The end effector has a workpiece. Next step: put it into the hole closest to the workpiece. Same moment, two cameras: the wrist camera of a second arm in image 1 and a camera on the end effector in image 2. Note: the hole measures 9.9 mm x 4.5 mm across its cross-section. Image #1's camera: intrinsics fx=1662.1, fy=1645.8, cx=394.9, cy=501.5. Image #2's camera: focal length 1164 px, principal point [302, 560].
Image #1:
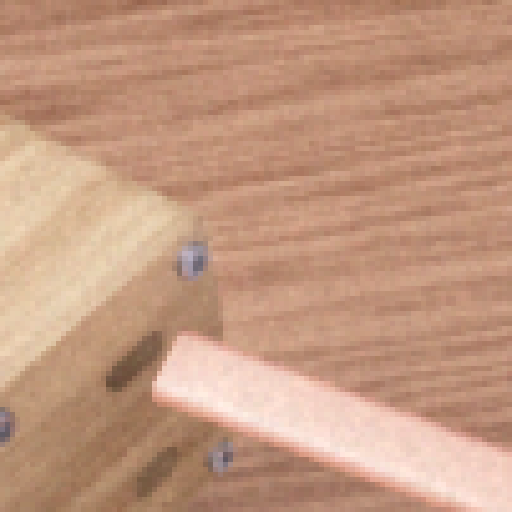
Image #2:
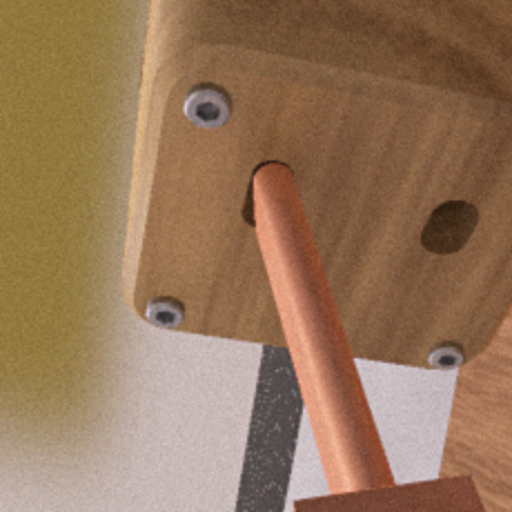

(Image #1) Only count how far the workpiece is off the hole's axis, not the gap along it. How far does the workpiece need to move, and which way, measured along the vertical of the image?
2 mm toward the bottom
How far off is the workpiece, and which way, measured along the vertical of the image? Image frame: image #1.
2 mm toward the top
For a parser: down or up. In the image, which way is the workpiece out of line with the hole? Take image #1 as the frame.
up
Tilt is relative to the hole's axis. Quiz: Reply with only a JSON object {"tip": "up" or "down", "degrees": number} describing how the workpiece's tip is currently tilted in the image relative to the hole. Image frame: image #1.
{"tip": "down", "degrees": 9}
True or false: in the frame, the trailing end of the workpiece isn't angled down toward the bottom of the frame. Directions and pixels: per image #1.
True
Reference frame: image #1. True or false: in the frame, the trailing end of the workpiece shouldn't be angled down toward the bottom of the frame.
False
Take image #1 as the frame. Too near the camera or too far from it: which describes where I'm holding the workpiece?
Too far from it.
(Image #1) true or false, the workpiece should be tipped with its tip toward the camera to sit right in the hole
false
